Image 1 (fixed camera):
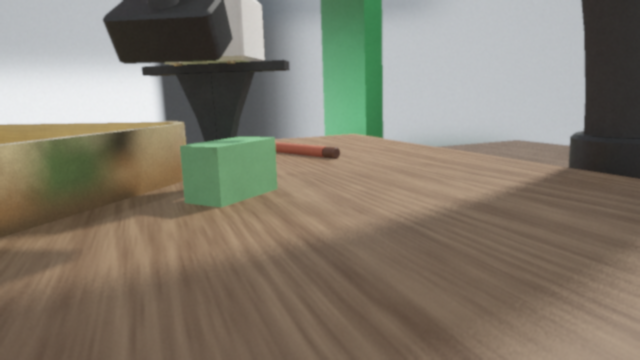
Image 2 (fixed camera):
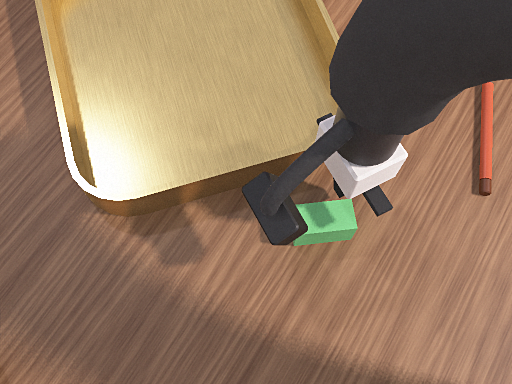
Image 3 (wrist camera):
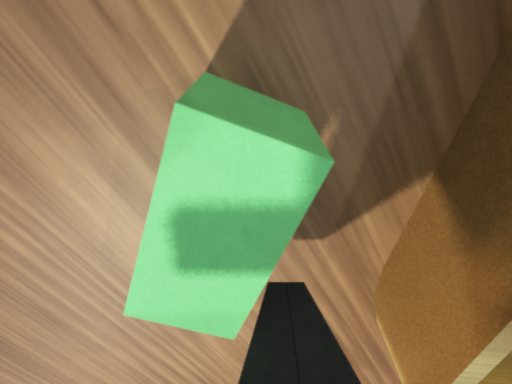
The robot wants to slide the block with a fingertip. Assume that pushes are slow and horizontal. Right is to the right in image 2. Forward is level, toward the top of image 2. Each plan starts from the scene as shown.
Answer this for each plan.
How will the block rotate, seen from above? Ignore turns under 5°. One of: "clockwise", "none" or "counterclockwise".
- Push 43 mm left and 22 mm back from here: counterclockwise
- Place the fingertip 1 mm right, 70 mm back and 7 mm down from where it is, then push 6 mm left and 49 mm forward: counterclockwise
